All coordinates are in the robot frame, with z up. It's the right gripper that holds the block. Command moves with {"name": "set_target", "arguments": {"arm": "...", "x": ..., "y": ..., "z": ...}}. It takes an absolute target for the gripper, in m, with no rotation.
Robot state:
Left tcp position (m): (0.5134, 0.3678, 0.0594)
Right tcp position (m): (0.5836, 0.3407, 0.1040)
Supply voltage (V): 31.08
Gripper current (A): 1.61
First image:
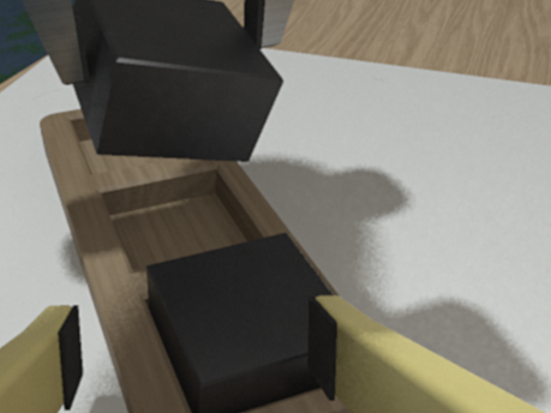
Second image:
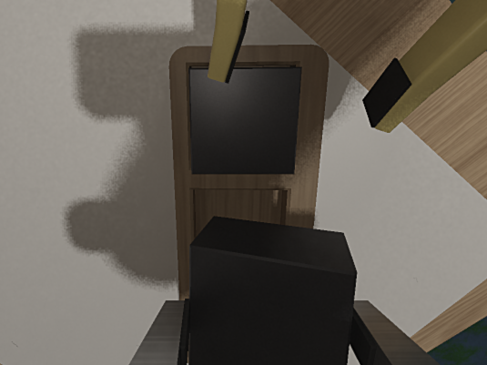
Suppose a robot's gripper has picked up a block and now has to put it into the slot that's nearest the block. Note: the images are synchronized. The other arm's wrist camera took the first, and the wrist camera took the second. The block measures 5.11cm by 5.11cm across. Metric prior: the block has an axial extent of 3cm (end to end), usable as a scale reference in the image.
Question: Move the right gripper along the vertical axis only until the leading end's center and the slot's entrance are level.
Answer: {"name": "set_target", "arguments": {"arm": "right", "x": 0.5836, "y": 0.3407, "z": 0.0549}}
